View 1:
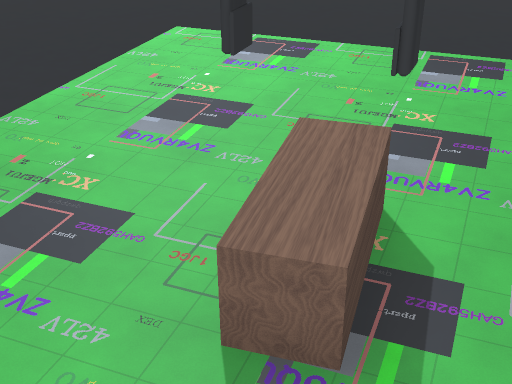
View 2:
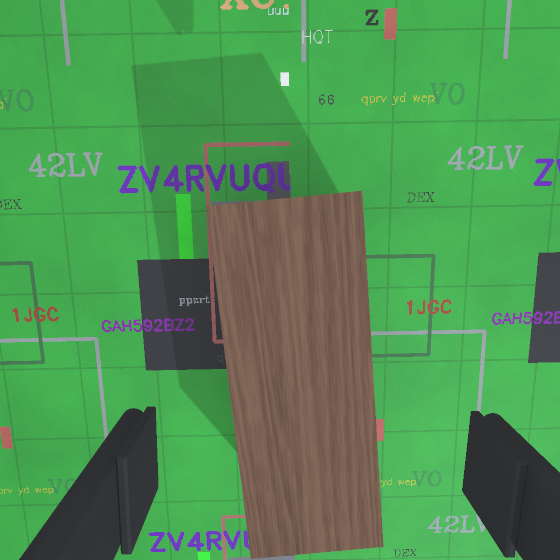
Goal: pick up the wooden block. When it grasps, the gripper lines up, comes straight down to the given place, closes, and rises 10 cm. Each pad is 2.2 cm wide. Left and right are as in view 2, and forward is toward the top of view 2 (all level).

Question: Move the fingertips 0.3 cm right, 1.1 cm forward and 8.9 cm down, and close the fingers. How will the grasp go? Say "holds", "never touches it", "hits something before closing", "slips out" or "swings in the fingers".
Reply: holds

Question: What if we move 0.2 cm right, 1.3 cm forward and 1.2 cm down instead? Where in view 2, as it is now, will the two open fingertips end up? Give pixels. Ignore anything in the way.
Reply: (175, 374) and (456, 378)

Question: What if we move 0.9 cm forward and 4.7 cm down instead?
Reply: (193, 345) and (407, 348)
